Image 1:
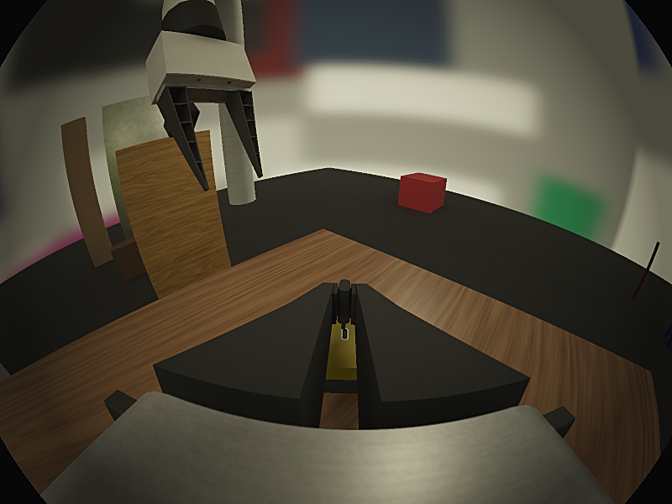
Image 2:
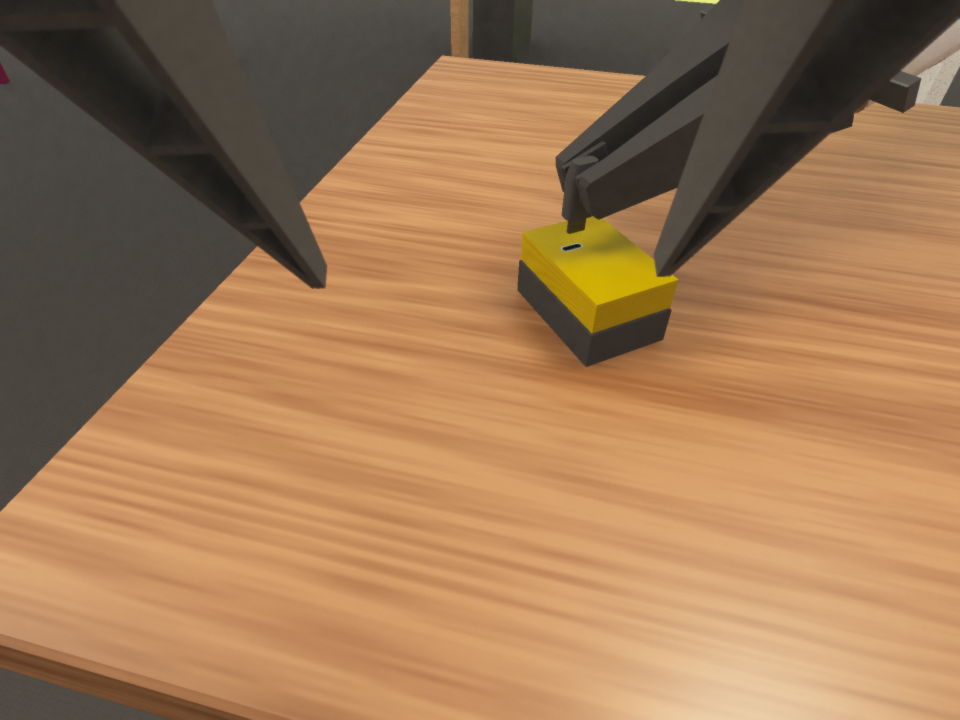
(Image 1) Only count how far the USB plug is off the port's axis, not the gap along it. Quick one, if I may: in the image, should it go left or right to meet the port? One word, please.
right
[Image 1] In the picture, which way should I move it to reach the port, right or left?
right
